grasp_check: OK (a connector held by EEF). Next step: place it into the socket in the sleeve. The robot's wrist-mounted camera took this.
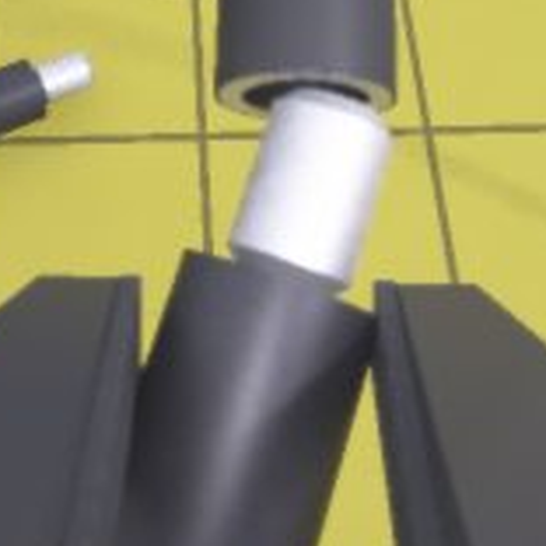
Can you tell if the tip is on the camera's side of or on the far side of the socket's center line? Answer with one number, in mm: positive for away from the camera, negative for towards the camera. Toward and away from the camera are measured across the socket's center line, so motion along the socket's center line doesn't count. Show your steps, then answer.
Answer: Tip at [338, 105], socket at [305, 98]
Gap along the axis ≈ 1.4 mm
Pushed straight in, it lands at [338, 87]
Its miss has a component of 11.0 px towards the camera
Scale that way ≈ 3.63 px/mm
Offset = 11.0 / 3.63 = 3.0 mm
=> -3.0

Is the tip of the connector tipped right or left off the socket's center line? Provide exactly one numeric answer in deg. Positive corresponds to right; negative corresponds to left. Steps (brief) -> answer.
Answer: Tip at [338, 105]
30 mm back along its center line: [210, 514]
If it were straight, that would be at [339, 543]
The difference has a component of 130.7 px left
At about 14.68 px/mm, that's 130.7 / 14.68 = 8.9 mm
Its back end leans asin(8.9 / 30) = 17° that way, so its tip points right
=> 17

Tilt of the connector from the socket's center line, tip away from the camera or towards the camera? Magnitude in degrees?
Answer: 4° towards

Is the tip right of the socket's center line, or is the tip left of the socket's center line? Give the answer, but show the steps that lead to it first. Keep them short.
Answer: Tip at [338, 105], socket at [305, 98]
Gap along the axis ≈ 1.4 mm
Pushed straight in, it lands at [338, 87]
Its miss has a component of 33.3 px right
Scale that way ≈ 12.71 px/mm
Offset = 33.3 / 12.71 = 2.6 mm
=> Right
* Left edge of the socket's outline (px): [240, 96]
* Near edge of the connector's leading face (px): [338, 95]
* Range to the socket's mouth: 10.5 cm
